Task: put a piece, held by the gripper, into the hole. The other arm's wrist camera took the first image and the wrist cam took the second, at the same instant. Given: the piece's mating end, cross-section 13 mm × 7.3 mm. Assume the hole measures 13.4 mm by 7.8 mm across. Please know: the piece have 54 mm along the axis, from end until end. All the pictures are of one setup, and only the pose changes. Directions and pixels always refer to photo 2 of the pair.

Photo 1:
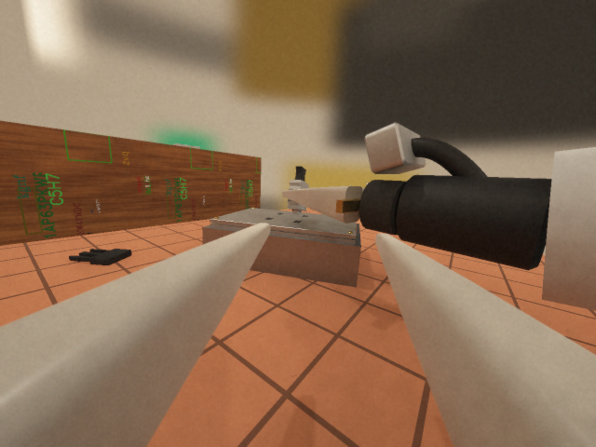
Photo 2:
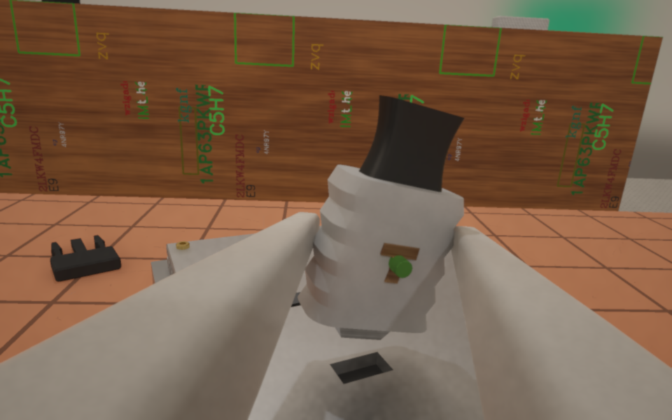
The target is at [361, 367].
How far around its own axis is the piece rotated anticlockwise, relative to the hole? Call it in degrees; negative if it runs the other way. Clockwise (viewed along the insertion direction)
-7
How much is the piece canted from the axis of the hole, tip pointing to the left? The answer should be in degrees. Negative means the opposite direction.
11
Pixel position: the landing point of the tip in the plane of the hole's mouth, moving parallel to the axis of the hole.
[354, 364]
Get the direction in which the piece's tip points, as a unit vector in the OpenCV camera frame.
[-0.25, 0.95, 0.21]
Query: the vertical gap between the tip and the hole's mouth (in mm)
8.9 mm

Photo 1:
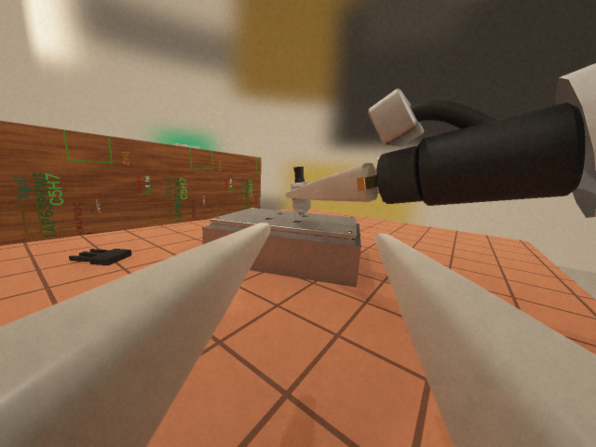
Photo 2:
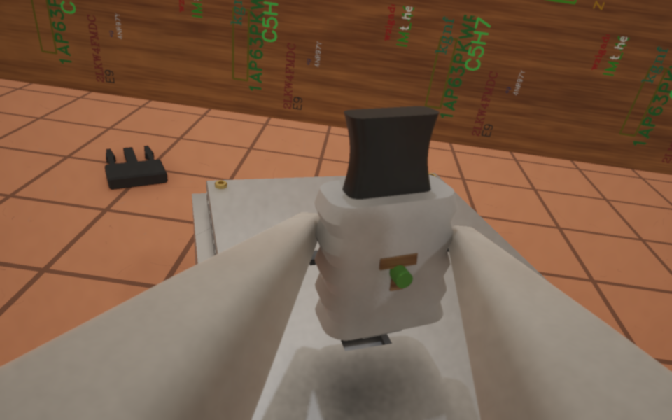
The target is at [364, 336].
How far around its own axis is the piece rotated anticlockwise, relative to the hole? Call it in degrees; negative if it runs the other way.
0
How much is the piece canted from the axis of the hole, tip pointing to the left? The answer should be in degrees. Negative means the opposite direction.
-7
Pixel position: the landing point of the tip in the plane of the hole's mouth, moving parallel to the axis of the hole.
[372, 353]
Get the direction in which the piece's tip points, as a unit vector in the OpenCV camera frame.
[-0.01, 0.91, 0.42]
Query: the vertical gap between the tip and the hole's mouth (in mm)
9.2 mm

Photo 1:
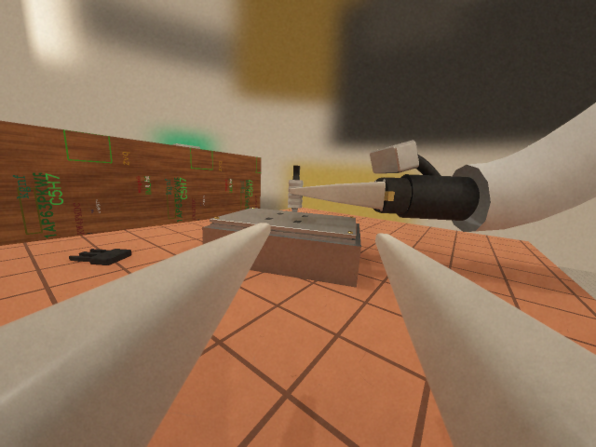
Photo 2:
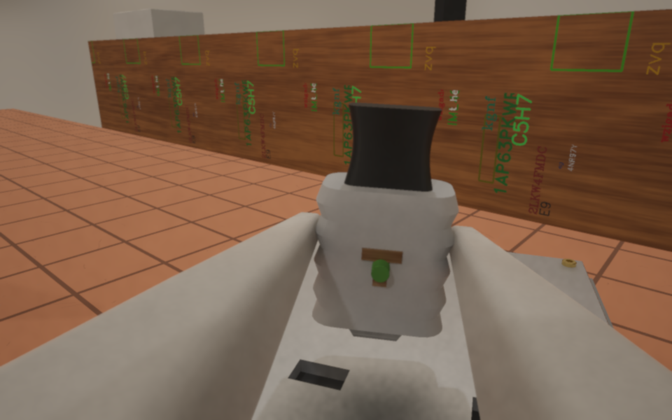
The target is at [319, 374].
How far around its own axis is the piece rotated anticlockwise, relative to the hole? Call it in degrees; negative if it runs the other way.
11
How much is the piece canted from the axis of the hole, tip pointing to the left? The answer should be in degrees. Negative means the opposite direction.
3
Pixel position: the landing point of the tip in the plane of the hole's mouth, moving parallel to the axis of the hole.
[374, 366]
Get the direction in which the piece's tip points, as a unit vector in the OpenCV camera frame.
[-0.05, 0.95, 0.31]
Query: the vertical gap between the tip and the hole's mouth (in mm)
10.0 mm

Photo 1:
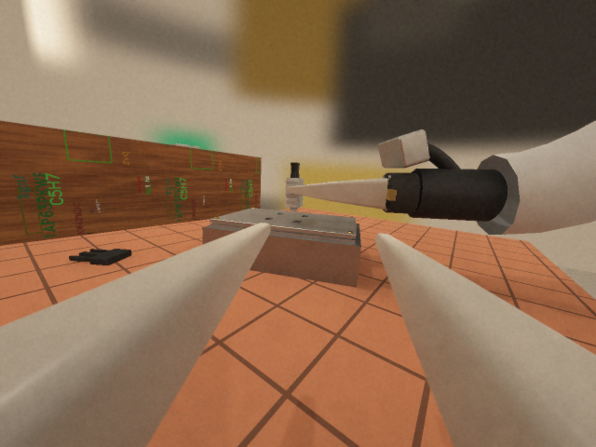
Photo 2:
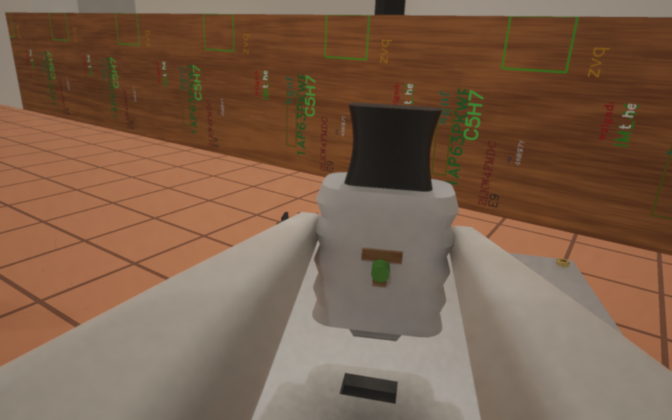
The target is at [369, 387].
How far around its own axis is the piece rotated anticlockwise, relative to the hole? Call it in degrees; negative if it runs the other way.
3
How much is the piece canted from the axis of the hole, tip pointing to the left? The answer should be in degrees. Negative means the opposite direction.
0
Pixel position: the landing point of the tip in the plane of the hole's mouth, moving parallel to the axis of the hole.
[371, 374]
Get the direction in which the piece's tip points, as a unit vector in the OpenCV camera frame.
[-0.05, 0.95, 0.31]
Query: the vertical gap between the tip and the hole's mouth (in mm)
12.8 mm

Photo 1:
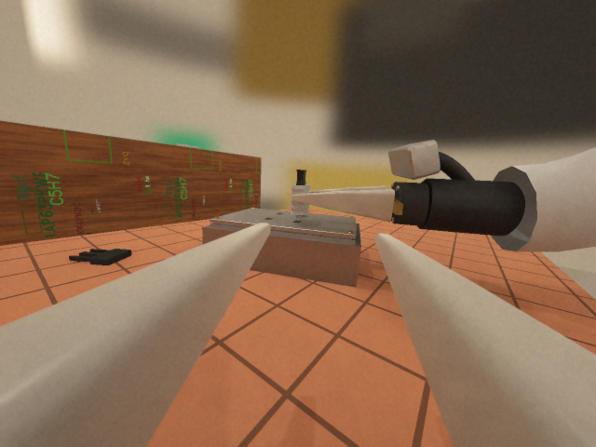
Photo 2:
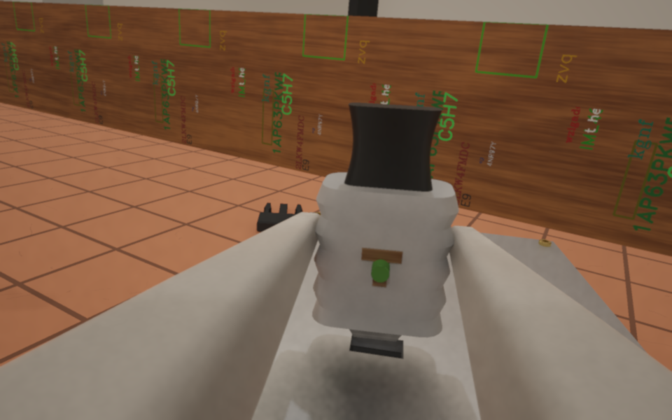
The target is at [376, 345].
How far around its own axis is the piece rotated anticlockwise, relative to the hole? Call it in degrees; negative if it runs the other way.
0
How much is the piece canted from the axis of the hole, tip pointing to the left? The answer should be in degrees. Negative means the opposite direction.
-2
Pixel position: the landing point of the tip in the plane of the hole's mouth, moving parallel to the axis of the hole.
[372, 351]
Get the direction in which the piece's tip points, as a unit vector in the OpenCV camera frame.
[-0.05, 0.95, 0.31]
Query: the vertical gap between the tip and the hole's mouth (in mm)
5.6 mm

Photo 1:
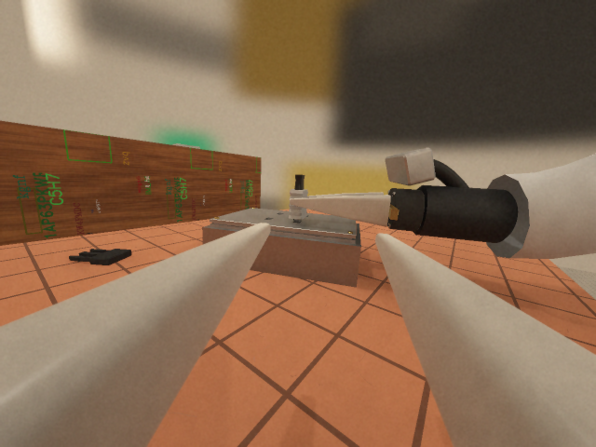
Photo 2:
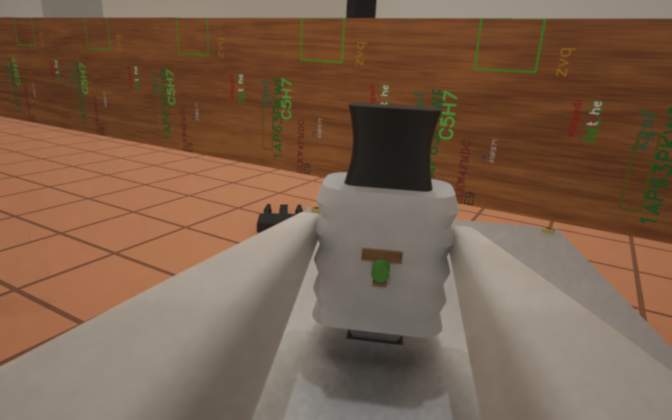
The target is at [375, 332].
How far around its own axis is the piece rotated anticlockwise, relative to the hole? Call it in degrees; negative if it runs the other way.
0
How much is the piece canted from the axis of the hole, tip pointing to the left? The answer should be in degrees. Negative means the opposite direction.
0
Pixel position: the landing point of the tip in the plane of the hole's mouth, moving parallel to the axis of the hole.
[375, 332]
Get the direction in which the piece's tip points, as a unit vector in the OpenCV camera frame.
[-0.05, 0.95, 0.31]
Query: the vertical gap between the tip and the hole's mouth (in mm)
0.1 mm
